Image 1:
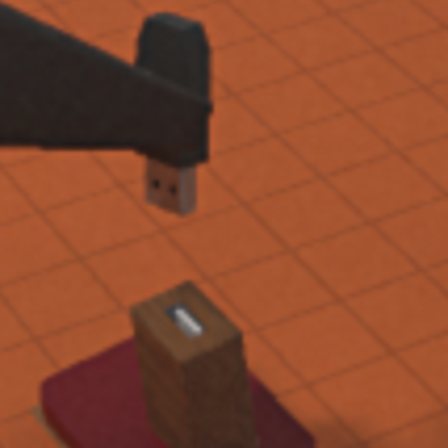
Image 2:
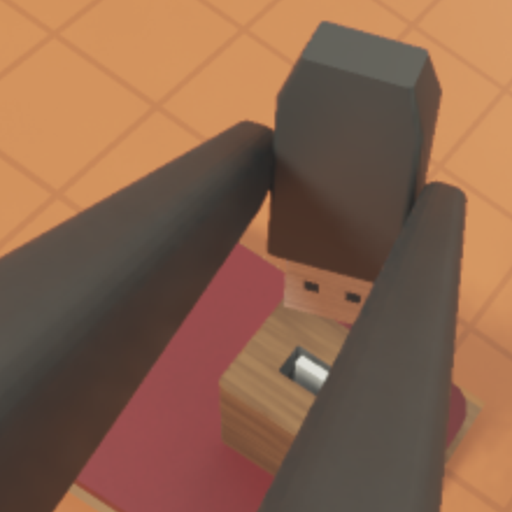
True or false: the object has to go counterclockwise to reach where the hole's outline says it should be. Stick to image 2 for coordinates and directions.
False.
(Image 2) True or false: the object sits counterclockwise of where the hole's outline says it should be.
True.
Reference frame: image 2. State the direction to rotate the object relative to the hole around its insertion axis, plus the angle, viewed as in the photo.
clockwise, 16°
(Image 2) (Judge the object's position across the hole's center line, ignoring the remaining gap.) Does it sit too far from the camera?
Yes.
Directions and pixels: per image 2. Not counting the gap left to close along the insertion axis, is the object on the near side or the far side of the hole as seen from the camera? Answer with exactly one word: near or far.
far
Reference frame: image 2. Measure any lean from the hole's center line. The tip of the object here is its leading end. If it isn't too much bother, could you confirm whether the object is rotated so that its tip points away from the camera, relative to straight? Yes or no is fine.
No
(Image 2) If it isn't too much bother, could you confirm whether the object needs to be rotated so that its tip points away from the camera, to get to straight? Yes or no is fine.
Yes
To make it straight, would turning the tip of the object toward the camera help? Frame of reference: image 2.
No
